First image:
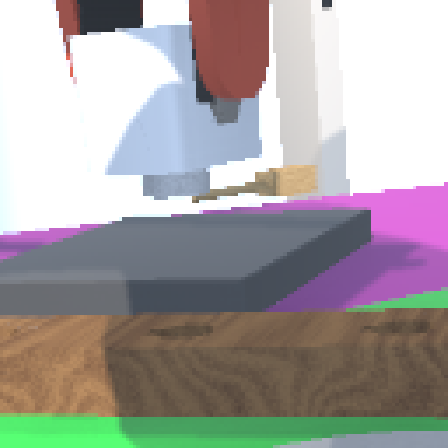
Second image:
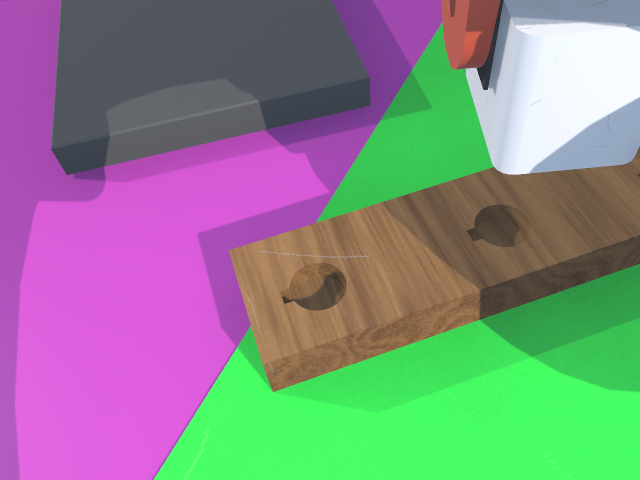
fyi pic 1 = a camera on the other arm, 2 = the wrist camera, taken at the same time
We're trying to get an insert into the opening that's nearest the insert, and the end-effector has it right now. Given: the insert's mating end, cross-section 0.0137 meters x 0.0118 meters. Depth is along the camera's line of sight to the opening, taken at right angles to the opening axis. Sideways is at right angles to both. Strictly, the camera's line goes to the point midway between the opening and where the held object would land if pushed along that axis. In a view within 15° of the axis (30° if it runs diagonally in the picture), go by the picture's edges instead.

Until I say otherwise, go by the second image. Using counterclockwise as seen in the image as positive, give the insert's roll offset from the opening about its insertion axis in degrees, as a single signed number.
-17

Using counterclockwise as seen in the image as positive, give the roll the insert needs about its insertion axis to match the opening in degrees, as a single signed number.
17

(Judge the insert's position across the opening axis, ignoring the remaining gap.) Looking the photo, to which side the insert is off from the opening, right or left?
Right
